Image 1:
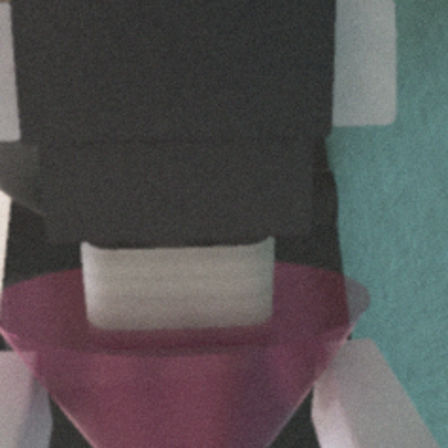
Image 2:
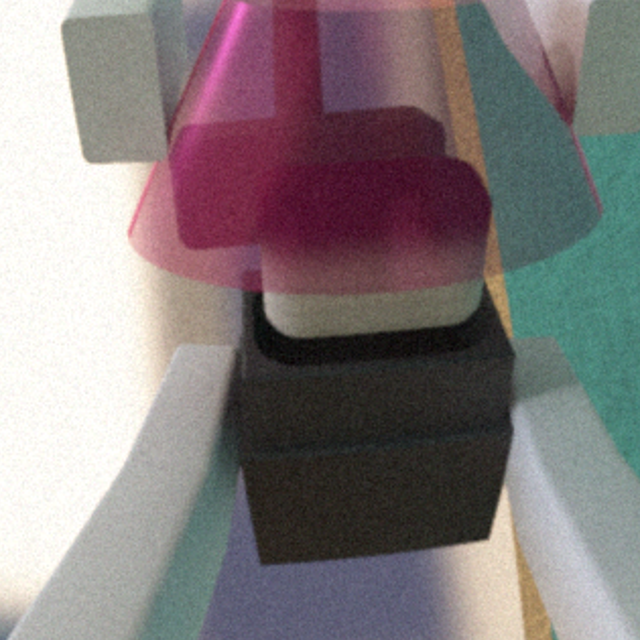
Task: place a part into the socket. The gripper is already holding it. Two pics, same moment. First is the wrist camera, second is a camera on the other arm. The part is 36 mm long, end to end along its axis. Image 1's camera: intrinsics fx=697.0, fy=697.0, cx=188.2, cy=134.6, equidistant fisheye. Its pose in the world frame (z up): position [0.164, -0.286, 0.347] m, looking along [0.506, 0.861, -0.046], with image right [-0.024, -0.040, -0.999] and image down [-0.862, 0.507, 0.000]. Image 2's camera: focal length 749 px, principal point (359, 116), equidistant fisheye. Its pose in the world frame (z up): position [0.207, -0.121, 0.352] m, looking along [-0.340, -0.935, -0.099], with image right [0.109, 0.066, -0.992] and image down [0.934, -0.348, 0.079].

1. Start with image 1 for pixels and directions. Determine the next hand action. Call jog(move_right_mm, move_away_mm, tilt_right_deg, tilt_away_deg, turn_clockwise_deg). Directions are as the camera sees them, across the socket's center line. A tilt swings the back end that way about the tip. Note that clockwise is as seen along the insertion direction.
jog(0.0, 0.0, 0, 0, 0)
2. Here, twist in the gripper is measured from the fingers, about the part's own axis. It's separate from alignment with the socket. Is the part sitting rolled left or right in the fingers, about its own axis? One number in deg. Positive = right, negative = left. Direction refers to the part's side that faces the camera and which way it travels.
0.0
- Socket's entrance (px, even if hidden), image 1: (176, 209)
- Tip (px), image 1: (177, 226)
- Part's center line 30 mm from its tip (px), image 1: (182, 411)
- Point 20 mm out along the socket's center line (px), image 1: (180, 342)
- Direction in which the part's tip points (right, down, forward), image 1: [-0.02, -0.95, -0.30]
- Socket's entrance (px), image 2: (370, 311)
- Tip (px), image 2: (370, 295)
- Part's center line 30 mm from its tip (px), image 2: (375, 48)
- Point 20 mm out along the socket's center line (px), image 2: (373, 163)
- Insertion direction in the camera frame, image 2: [-0.01, 0.89, 0.46]
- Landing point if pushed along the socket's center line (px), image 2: (370, 311)
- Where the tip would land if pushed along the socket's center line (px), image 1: (176, 209)
